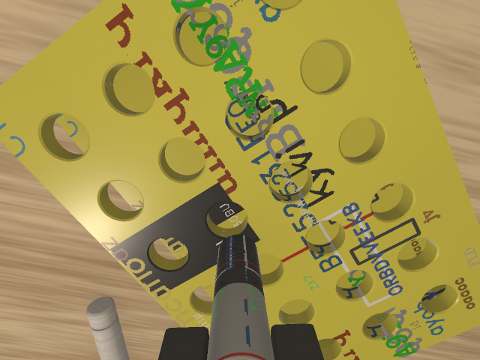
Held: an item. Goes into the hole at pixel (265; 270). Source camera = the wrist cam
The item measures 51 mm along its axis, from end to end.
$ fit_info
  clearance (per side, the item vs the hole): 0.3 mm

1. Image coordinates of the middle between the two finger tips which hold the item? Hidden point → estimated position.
(240, 336)
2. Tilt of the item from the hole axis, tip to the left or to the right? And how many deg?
0 degrees
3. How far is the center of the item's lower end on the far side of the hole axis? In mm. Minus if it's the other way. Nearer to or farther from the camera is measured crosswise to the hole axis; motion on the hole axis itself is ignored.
-11
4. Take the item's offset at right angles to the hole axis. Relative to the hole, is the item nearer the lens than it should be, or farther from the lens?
Nearer
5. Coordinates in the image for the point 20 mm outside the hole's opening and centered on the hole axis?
(271, 312)
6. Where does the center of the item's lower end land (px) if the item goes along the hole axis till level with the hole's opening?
(237, 248)
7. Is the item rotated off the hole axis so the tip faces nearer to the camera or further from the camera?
Further
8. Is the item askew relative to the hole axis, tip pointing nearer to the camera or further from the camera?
Further
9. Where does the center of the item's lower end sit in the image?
(237, 251)
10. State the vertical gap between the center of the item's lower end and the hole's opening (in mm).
2 mm
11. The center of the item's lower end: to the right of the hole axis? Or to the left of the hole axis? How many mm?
Left, 10 mm
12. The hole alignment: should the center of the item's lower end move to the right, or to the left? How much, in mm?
Right, 10 mm
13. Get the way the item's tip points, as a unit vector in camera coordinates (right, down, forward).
[-0.02, -0.27, 0.96]
